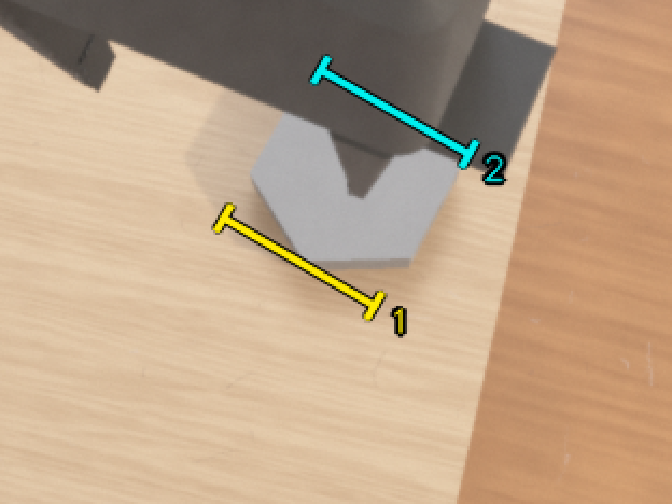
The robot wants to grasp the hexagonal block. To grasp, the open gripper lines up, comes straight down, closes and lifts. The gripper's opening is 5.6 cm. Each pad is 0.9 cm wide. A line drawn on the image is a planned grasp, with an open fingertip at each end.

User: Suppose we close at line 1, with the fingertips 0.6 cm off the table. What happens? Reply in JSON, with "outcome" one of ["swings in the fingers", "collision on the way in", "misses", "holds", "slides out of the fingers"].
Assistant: {"outcome": "slides out of the fingers"}
